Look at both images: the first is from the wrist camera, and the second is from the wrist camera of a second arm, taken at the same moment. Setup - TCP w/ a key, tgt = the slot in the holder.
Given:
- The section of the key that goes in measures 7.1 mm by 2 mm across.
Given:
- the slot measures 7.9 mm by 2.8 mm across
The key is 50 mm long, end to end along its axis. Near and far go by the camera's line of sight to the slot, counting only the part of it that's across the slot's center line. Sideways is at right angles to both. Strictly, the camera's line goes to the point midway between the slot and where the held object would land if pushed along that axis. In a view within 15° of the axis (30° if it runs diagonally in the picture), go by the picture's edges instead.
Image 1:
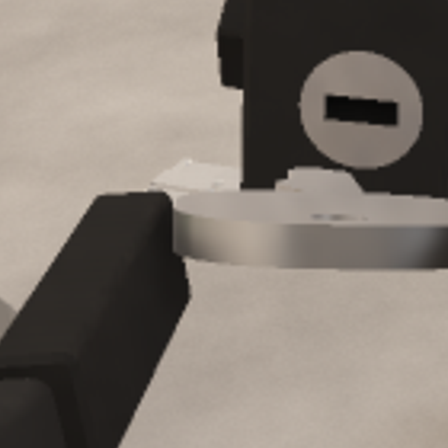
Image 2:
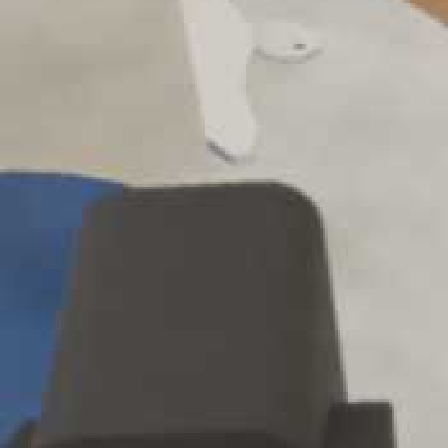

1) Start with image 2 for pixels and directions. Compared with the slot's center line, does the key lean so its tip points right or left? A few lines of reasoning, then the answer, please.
Tip at (243, 159)
20 mm back along its center line: (216, 16)
If it were straight, that would be at (254, 54)
The difference has a component of 42.2 px left
At about 8.77 px/mm, that's 42.2 / 8.77 = 4.8 mm
Its back end leans asin(4.8 / 20) = 14° that way, so its tip points right
Final answer: Right
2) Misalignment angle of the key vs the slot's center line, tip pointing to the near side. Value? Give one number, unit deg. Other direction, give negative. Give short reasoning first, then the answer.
Tip at (243, 159)
20 mm back along its center line: (216, 16)
If it were straight, that would be at (254, 54)
The difference has a component of 37.9 px to the near side
At about 7.67 px/mm, that's 37.9 / 7.67 = 4.9 mm
Its back end leans asin(4.9 / 20) = 14° that way, so its tip points to the far side
Final answer: -14
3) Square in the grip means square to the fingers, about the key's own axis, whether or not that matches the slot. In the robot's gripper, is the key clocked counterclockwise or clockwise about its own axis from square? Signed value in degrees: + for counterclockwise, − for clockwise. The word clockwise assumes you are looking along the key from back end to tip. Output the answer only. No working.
-7
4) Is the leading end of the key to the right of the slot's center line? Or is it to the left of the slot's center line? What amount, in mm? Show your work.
Tip at (243, 159), slot at (207, 307)
Gap along the axis ≈ 22.2 mm
Pushed straight in, it lands at (228, 299)
Its miss has a component of 20.2 px right
Scale that way ≈ 10.24 px/mm
Offset = 20.2 / 10.24 = 2.0 mm
Final answer: 2.0 mm right
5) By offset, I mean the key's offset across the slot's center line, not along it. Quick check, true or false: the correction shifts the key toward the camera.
False
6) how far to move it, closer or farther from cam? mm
farther, 1.4 mm
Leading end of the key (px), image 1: (309, 179)
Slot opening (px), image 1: (361, 110)
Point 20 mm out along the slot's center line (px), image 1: (335, 181)
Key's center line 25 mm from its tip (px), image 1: (322, 207)
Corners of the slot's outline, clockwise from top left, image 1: (325, 94), (399, 102), (397, 126), (323, 119)
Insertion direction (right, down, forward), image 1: [0.01, -0.46, 0.89]
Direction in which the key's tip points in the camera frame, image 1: [-0.20, -0.19, 0.96]
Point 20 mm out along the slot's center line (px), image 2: (222, 180)
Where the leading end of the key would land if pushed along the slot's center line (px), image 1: (340, 100)
